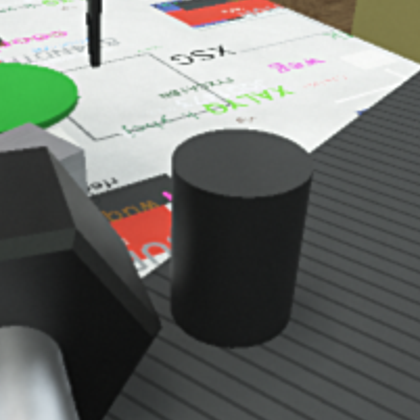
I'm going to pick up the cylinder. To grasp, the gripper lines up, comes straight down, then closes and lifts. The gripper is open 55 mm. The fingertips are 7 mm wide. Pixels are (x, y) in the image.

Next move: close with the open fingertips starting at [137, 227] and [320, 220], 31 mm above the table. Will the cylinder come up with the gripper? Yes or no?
Yes
